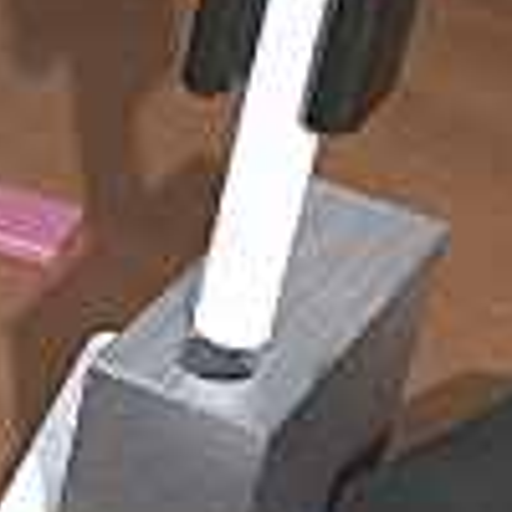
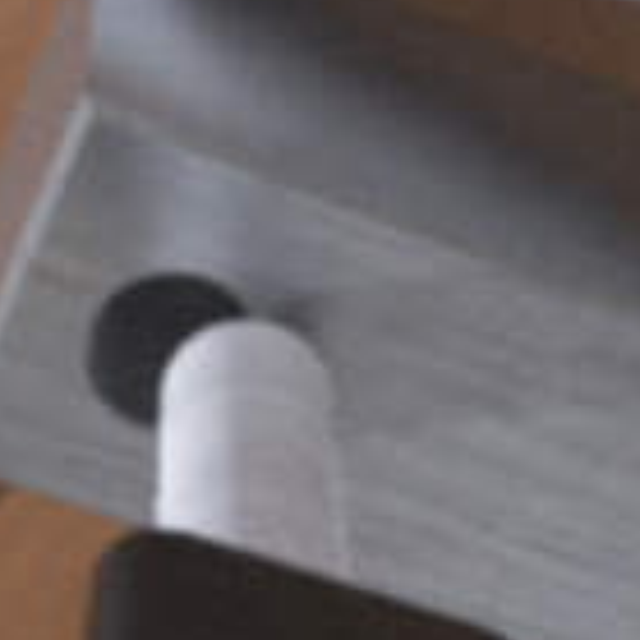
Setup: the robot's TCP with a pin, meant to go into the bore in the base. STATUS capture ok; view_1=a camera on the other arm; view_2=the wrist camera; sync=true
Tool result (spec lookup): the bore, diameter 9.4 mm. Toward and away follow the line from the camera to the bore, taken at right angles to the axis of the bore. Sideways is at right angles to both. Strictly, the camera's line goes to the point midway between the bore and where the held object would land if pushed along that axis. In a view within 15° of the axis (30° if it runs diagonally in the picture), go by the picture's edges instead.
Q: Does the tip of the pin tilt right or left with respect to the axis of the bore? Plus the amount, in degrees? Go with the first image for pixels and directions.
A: 0°
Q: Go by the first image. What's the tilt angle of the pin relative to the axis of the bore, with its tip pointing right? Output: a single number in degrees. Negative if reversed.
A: 0
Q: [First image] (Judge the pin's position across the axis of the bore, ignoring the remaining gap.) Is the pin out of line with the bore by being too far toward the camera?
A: No
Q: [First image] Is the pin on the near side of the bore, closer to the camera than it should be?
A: No
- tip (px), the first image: [229, 331]
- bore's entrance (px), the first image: [215, 359]
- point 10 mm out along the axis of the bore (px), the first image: [231, 291]
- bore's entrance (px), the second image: [175, 353]
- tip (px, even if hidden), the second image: [246, 389]
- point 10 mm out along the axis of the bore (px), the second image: [173, 442]
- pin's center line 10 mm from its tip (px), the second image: [249, 481]
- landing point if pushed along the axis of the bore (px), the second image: [245, 374]
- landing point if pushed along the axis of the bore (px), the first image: [226, 344]
